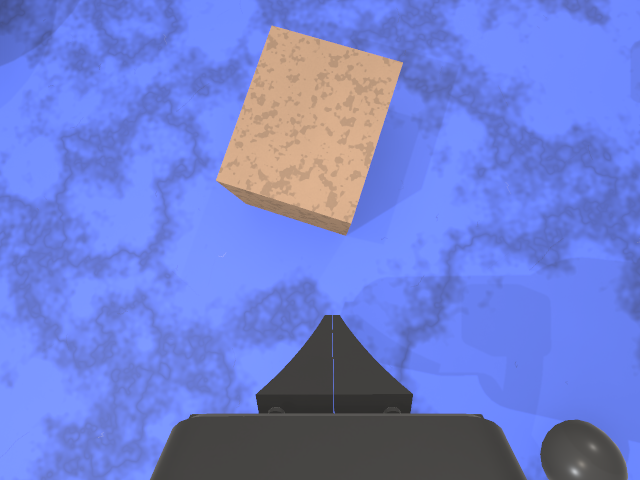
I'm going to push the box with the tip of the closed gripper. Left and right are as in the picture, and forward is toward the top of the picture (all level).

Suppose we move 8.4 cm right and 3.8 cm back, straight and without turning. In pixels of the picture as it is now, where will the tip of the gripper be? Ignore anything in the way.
[524, 416]

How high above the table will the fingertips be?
1.9 cm

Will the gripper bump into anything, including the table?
No.
